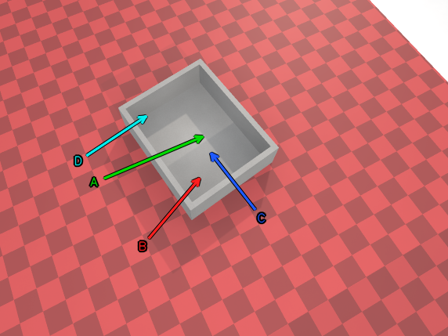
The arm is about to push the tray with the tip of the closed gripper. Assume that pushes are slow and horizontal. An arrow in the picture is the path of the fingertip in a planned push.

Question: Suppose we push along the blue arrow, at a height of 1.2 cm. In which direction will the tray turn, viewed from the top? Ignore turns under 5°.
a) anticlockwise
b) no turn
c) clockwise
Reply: b

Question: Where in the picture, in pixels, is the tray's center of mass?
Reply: [196, 137]
